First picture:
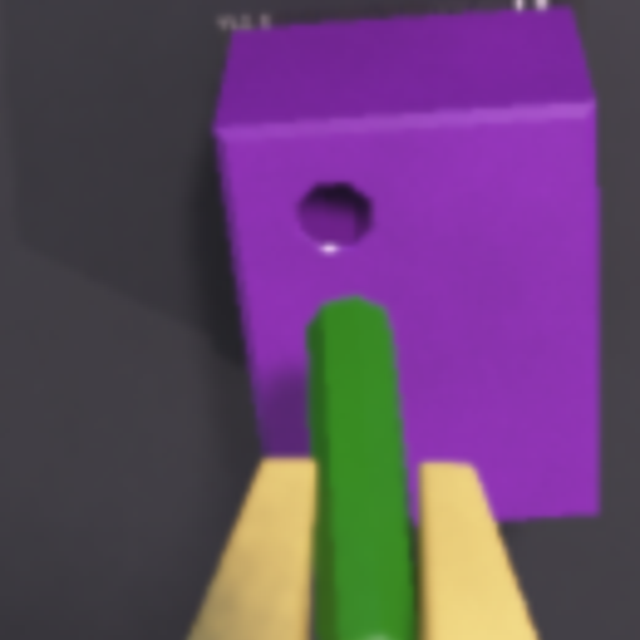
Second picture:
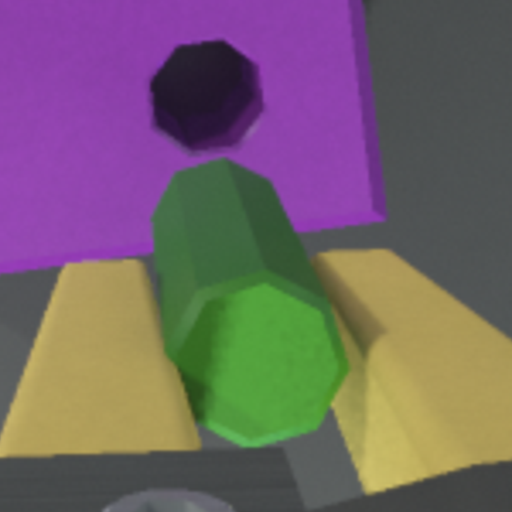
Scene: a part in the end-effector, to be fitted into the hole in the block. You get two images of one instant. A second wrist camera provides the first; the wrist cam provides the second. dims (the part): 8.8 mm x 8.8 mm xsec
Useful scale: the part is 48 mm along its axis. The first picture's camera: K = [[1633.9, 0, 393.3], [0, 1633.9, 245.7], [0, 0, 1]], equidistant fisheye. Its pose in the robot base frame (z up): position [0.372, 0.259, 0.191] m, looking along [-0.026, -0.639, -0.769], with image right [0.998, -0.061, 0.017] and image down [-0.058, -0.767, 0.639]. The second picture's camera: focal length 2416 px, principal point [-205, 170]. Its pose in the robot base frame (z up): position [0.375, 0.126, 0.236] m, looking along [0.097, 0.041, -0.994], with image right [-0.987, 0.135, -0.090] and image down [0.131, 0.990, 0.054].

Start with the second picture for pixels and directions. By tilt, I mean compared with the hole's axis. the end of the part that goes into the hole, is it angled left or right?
right

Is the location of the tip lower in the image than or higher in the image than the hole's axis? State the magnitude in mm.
lower, 4.0 mm

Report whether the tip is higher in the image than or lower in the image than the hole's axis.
lower

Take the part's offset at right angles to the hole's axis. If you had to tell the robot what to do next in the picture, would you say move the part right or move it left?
I'd say move it right.

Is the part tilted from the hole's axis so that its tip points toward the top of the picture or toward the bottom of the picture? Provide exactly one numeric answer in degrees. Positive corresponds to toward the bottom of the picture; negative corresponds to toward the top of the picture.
4

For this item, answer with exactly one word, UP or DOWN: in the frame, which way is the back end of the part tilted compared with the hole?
UP
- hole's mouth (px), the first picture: [334, 216]
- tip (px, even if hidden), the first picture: [349, 327]
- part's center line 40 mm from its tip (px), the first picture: [368, 604]
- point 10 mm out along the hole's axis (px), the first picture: [332, 259]
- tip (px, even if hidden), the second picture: [217, 221]
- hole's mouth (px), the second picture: [207, 96]
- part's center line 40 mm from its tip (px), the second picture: [248, 330]
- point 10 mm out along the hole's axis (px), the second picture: [219, 117]
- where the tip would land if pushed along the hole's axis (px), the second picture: [180, 143]
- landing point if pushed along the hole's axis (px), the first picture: [353, 190]
